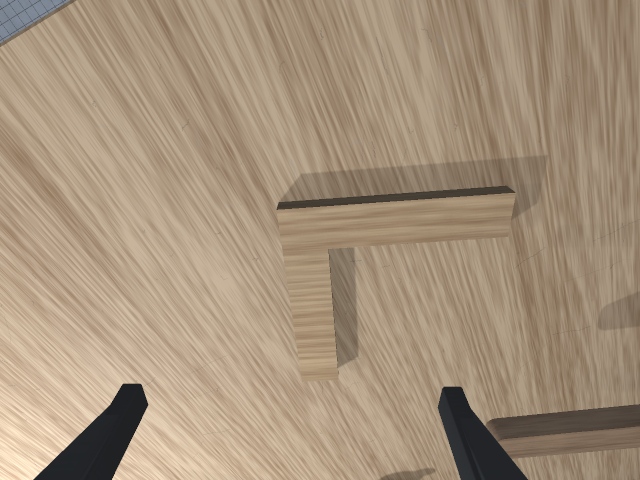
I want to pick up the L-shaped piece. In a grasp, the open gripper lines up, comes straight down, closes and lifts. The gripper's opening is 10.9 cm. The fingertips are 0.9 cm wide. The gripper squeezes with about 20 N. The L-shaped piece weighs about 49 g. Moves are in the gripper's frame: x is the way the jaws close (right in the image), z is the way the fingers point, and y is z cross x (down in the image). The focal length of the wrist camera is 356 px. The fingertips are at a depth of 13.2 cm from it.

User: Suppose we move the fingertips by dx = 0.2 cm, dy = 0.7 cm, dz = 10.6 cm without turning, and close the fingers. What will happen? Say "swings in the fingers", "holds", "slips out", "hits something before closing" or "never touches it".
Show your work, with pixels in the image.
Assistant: Open fingertips: (223, 262) and (392, 263)
Their height above the table: 0.4 cm
Way in: clear.
The fingers overlap it by 0.8 cm from their tips.
Width at the pads: 2.8 cm
Once gripped, the pads press on it about 5° from head-on.
Weight: about 49 g
Center of mass: (353, 268), 2.9 cm horizontally from the middle of where it's gripped
The pads can hold that.
Answer: holds

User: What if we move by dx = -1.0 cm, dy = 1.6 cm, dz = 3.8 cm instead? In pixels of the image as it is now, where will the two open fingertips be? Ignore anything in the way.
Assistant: (166, 350) and (390, 352)

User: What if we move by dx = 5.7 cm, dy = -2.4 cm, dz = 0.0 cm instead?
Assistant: (298, 348) and (620, 351)

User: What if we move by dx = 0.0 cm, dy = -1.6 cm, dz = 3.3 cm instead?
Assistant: (170, 303) and (423, 305)

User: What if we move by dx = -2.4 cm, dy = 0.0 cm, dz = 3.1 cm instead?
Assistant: (123, 334) and (366, 336)

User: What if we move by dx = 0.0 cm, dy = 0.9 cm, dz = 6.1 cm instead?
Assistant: (199, 309) and (403, 311)

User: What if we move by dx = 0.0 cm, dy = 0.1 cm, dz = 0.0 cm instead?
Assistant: (146, 396) and (438, 399)

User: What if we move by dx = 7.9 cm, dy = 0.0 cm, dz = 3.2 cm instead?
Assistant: (352, 335) and (594, 337)

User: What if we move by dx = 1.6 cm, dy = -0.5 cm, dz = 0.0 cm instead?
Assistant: (186, 385) and (484, 388)
